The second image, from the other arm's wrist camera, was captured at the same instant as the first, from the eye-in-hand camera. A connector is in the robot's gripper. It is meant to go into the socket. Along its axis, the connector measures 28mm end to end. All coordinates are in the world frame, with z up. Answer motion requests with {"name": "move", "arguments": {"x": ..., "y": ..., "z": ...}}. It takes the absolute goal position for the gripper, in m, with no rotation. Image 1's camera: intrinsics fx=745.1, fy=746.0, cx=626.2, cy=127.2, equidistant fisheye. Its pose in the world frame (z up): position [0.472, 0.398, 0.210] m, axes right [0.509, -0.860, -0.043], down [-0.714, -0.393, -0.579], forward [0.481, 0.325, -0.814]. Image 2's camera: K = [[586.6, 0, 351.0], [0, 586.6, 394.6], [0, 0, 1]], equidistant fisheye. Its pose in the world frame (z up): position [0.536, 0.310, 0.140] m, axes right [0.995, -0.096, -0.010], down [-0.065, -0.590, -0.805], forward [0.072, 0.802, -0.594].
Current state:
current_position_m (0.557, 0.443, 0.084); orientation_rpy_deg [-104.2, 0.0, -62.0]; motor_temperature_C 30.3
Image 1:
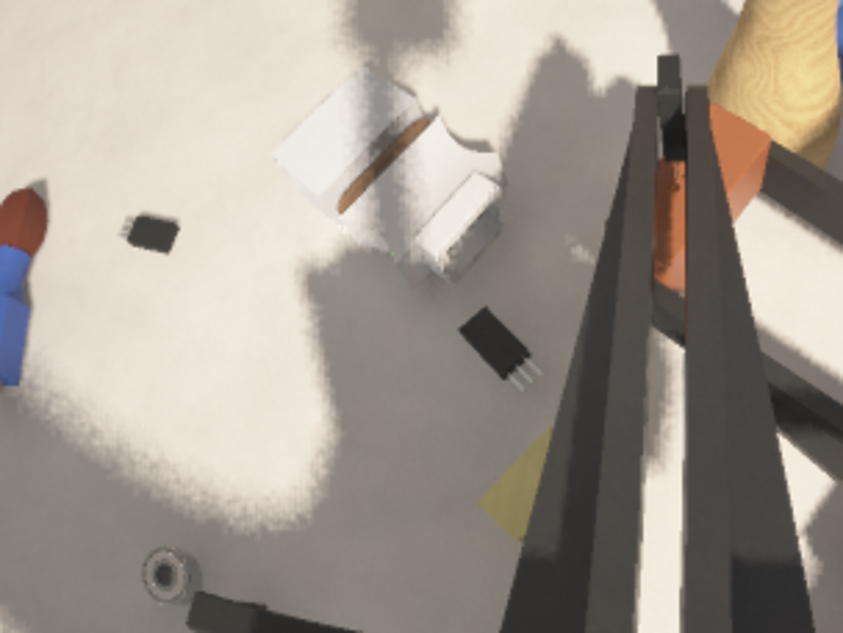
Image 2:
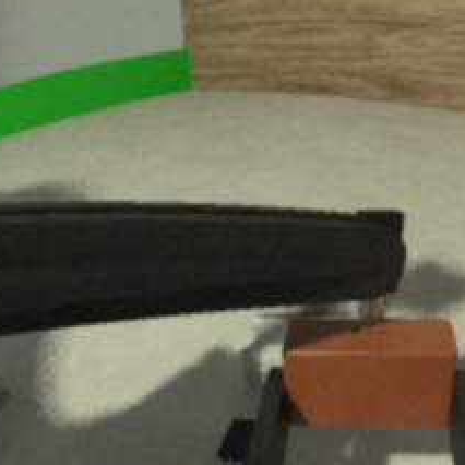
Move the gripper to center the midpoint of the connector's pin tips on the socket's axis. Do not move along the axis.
{"name": "move", "arguments": {"x": 0.557, "y": 0.441, "z": 0.084}}
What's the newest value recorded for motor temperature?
30.3 C
